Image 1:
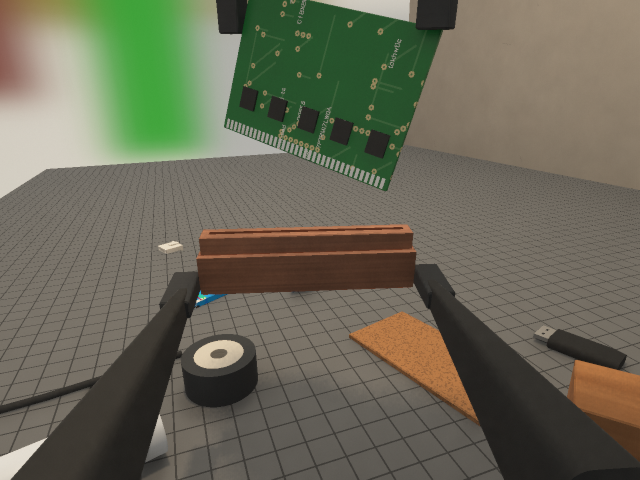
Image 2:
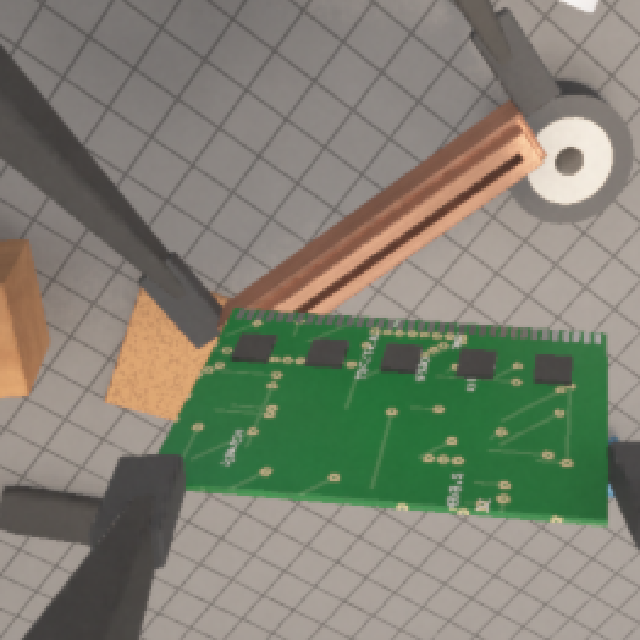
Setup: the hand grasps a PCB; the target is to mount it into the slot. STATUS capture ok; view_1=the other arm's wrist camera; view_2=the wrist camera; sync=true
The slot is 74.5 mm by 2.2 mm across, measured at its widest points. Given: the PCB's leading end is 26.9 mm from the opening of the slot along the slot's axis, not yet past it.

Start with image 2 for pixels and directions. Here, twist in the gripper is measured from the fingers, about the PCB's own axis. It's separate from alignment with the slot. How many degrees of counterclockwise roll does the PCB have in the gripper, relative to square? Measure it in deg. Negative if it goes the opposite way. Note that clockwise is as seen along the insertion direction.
2
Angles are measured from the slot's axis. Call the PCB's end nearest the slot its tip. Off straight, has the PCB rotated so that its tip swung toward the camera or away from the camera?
Toward the camera
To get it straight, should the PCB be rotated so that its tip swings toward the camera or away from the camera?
Away from the camera
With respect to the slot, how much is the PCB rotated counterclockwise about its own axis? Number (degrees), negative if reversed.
-35
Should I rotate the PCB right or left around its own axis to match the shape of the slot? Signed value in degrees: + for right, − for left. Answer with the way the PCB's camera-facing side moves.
-35
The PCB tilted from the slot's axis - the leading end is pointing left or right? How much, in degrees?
right, 13°
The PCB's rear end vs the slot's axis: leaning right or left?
left
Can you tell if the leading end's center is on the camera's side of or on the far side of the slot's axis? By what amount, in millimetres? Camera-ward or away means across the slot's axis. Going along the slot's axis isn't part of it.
far side, 5.3 mm
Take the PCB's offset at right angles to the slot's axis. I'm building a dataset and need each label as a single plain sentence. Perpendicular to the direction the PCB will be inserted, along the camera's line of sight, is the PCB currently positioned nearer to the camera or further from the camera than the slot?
It is positioned further from the camera.
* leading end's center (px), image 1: [298, 156]
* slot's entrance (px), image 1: [307, 230]
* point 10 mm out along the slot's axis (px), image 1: [306, 206]
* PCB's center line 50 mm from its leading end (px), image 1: [336, 10]
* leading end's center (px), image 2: [417, 323]
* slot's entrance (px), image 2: [379, 255]
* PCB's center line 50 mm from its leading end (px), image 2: [372, 498]
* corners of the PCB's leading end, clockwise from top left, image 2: [241, 307], [599, 332], [598, 338], [242, 314]
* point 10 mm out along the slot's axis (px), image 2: [380, 271]
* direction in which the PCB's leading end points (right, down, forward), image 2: [0.12, -0.60, 0.79]
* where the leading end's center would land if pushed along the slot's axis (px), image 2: [410, 275]
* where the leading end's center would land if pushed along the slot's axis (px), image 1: [299, 223]
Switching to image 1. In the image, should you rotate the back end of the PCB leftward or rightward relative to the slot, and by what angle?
Leftward, 16°
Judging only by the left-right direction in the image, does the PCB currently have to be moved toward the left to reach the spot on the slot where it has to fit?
No
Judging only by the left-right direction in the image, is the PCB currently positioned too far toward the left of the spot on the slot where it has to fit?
Yes
